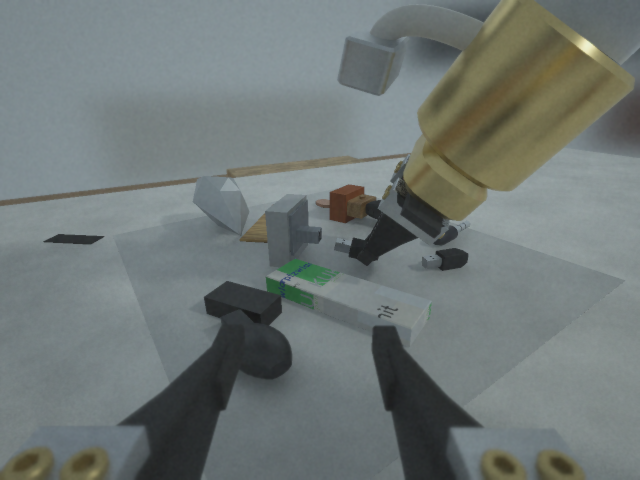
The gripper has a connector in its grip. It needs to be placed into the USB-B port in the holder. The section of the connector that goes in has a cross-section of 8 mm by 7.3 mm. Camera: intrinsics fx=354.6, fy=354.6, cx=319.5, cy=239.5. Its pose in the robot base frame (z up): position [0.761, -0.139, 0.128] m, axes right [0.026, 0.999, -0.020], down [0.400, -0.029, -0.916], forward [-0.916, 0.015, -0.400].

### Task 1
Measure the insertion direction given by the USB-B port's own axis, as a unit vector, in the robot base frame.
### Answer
[-0.30, -0.95, 0.00]

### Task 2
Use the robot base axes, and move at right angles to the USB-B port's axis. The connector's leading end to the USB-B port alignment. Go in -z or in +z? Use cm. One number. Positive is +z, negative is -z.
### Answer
0.75

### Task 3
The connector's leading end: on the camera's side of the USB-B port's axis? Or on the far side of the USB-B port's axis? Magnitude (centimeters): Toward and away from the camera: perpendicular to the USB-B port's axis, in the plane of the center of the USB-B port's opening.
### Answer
Can't tell exactly from this view: somewhere between 0.50 cm to the far side and 1.80 cm to the far side. A closer look or another angle would help.

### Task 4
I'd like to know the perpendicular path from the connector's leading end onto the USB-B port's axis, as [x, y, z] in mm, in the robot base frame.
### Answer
[4.5, -1.4, 7.5]

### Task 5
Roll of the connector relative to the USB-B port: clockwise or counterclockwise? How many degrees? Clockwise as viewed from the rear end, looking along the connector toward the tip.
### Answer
Unclear from this view: probably between 27 deg clockwise and 18 deg counterclockwise. A closer look or another angle would help.

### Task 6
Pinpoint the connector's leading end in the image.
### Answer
(335, 243)

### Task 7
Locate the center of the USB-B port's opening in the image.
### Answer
(320, 235)

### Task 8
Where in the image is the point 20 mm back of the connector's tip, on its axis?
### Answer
(360, 249)

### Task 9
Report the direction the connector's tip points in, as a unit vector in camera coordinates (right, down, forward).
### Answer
[-0.97, -0.23, 0.05]

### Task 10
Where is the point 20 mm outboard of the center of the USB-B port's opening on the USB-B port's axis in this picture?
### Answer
(345, 238)

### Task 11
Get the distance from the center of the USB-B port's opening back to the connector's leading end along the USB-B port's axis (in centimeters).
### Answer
1.09 cm

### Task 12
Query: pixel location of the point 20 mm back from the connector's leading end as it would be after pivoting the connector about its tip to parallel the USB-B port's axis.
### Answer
(361, 245)

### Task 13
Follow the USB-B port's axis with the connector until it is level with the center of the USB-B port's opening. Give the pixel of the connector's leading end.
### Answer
(321, 242)
